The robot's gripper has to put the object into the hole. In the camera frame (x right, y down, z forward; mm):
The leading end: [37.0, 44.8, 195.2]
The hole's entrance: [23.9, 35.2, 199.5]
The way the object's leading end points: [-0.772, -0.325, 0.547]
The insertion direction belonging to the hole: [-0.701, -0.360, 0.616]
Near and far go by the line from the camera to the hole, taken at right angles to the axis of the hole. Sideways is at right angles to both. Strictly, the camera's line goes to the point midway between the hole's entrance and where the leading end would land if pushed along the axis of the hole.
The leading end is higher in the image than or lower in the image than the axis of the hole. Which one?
lower

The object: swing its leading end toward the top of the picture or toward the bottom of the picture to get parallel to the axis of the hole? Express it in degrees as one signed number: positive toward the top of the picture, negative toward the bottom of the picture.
4

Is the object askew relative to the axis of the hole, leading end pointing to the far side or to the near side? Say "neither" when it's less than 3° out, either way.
near side

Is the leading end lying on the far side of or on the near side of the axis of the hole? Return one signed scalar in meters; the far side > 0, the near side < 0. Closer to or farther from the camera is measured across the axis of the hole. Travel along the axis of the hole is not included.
0.0068
